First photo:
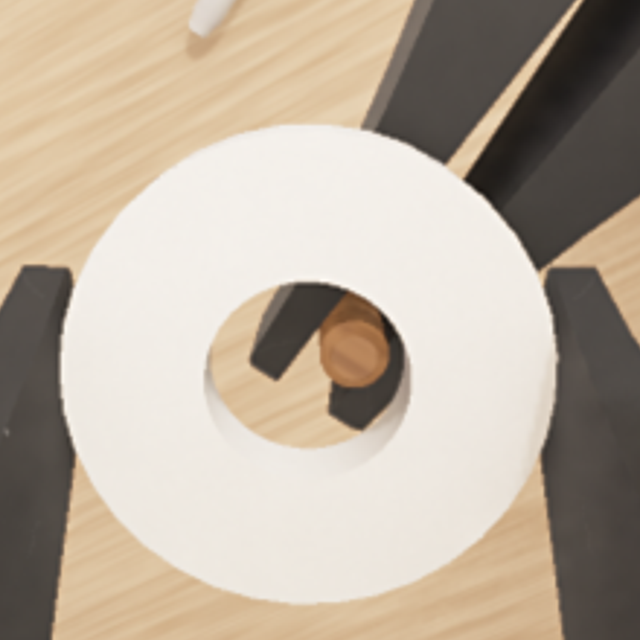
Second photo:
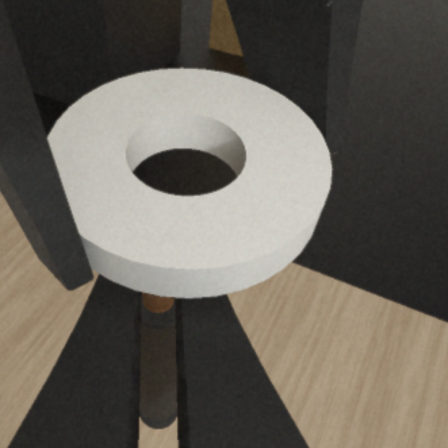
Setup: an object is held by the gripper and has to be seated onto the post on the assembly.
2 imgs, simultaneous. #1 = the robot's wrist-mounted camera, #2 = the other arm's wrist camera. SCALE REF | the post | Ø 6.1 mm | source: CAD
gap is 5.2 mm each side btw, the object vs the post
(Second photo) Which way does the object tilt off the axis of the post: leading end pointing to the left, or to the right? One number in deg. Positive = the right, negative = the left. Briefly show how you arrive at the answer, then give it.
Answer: Leading end at (184, 186)
10 mm back along its center line: (187, 132)
If it were straight, that would be at (187, 132)
The difference has a component of 0.2 px to the left
At about 7.64 px/mm, that's 0.2 / 7.64 = 0.0 mm
Its rear end leans asin(0.0 / 10) = 0° that way
Final answer: 0
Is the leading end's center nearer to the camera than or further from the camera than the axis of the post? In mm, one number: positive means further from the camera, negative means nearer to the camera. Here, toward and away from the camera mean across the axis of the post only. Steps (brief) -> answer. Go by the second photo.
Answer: The second photo: leading end at (184, 186), post at (158, 205)
The first photo: leading end at (307, 358), post at (354, 358)
Let g be the gap along the axis, d the offset away from the second photo's camera, and s the offset to the right in the second photo
s ≈ 3.7 mm
In the second photo it looks 2.8 mm out along the axis: 0.67 g + 0.74 d - 0.03 s = 2.8
In the first photo it looks -3.9 mm across the axis (right is positive): -0.7 d - 0.72 s = -3.9
Solving: g = 2.4 mm, d = 1.8 mm
Final answer: +1.8
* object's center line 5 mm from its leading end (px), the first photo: (307, 376)
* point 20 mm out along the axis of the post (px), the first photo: (366, 441)
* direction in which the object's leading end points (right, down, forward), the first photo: [0.01, -0.28, 0.96]
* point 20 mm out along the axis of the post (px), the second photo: (158, 89)
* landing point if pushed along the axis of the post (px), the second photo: (183, 196)
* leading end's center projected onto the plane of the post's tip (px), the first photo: (307, 350)
